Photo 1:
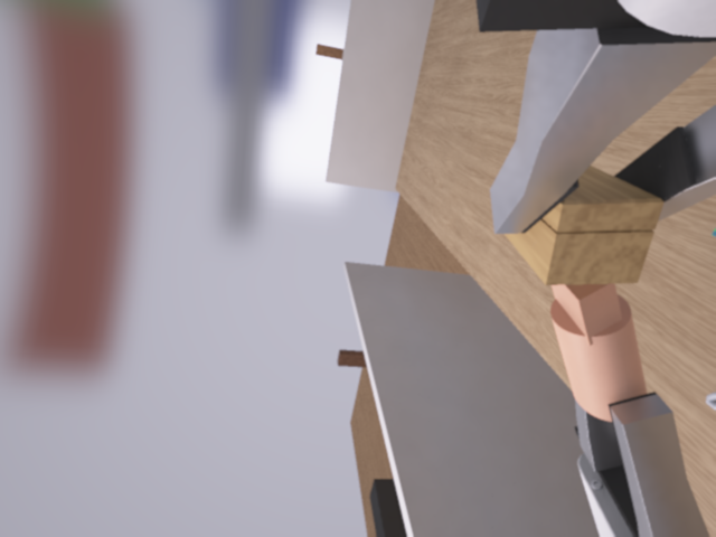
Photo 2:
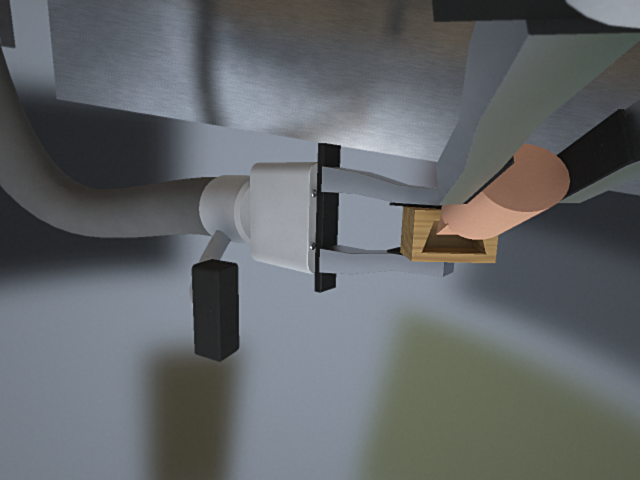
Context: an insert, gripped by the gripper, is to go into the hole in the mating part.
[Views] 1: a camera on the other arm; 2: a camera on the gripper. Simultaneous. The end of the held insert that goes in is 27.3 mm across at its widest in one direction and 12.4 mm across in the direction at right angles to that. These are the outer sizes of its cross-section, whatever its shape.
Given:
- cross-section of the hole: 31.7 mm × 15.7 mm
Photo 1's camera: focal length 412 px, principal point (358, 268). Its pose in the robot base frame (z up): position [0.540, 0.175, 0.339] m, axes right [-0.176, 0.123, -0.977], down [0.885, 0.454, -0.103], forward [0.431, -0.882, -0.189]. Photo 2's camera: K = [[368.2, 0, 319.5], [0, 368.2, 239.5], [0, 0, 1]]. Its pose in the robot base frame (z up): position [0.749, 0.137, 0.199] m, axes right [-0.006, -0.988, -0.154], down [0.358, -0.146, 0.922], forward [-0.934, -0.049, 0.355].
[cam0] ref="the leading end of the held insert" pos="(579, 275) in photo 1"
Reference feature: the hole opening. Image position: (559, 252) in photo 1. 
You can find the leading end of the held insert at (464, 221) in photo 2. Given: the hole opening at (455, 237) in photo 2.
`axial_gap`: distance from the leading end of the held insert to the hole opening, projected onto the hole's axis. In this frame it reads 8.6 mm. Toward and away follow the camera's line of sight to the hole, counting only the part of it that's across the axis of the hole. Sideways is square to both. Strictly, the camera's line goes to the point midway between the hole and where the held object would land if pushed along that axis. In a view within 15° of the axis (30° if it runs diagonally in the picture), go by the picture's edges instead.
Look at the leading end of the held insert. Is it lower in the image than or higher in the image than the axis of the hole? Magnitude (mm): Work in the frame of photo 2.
higher, 7.9 mm
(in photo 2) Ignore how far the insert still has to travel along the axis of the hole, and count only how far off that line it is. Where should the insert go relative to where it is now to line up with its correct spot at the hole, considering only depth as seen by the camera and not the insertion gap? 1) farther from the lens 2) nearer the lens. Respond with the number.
1
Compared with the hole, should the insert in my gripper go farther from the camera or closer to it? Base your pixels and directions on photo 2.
It should go farther from the camera.
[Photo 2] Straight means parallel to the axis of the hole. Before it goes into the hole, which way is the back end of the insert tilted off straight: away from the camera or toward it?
The back end is tilted 10.0° toward the camera.
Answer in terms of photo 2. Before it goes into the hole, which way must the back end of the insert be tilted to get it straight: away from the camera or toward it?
The back end must be tilted 10.0° away from the camera.
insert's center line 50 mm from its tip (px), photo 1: (606, 386)
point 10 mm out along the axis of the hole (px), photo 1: (553, 279)
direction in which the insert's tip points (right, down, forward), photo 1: [-0.40, -0.84, -0.37]
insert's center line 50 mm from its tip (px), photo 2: (518, 180)
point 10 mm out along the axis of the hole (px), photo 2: (464, 240)
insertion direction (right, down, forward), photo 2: [-0.03, -0.16, 0.99]
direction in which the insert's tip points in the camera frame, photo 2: [0.02, 0.22, 0.97]
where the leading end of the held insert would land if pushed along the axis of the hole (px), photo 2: (456, 219)
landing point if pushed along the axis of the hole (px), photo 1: (585, 251)
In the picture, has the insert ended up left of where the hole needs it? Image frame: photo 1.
No
